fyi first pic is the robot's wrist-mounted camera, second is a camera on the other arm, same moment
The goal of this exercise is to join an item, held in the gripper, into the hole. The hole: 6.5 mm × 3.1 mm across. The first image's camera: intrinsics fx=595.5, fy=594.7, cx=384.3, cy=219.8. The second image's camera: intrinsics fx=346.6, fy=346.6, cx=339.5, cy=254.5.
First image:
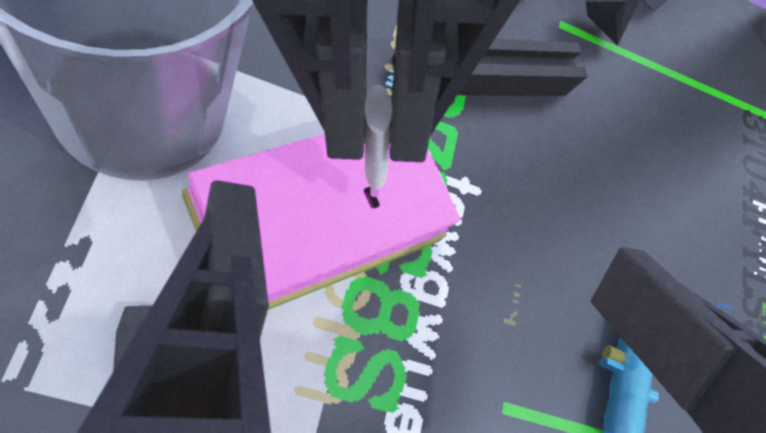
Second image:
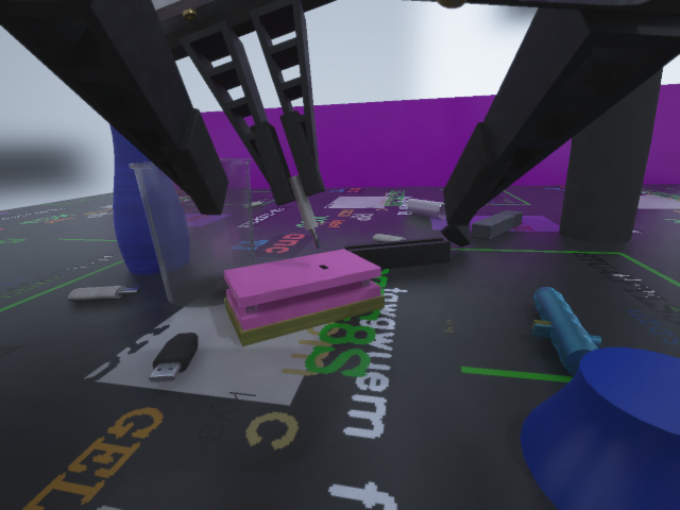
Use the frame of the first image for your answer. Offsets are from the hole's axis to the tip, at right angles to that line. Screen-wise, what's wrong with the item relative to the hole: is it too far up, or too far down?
It's too far down on the screen.

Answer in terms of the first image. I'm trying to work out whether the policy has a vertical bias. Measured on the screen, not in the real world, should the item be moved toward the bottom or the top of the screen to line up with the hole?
Top

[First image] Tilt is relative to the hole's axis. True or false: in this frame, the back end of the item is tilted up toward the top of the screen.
True

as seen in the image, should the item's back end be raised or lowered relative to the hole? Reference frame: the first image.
it should be lowered.

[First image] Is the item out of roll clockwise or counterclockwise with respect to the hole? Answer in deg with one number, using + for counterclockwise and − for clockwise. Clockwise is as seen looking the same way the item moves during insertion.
-25

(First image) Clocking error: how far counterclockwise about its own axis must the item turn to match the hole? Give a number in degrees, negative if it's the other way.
25

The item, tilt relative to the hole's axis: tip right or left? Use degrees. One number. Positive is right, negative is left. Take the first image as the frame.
16

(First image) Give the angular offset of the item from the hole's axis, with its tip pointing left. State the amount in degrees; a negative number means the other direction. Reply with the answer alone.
-16

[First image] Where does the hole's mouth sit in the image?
[371, 197]

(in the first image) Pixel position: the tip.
[375, 187]

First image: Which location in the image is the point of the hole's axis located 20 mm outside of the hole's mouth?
[395, 169]

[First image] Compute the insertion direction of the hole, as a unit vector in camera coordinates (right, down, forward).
[-0.30, 0.30, 0.90]

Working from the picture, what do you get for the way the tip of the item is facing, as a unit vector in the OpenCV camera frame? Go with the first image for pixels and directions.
[-0.03, 0.43, 0.90]

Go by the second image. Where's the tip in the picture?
[318, 247]

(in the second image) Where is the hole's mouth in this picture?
[323, 267]

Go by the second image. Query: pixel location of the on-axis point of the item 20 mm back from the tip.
[304, 206]

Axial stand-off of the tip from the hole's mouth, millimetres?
10 mm

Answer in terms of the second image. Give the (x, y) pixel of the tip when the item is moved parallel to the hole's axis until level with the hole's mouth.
[319, 267]

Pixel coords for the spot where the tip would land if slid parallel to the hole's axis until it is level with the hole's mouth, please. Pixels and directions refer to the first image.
[364, 199]
